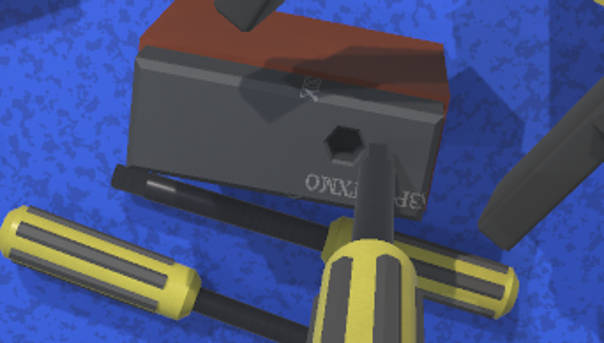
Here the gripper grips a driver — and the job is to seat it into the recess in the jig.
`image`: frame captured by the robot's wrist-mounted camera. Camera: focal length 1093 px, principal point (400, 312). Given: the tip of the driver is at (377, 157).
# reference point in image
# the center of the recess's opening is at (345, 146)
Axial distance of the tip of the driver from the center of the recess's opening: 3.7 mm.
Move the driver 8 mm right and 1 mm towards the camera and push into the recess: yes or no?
No. That move goes the wrong way. Turn the driver 7° clockwise, as seen from its tail end. Shift the driver 8 mm left and 1 mm towards the camera. Then guide it straight in.
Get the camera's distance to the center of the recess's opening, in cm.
25.7 cm
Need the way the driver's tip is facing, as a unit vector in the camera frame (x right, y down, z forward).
[0.00, -0.45, 0.89]
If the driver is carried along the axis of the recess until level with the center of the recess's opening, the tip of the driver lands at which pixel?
(377, 152)
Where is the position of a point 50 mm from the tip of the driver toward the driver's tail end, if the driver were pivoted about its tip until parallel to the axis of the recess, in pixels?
(372, 243)
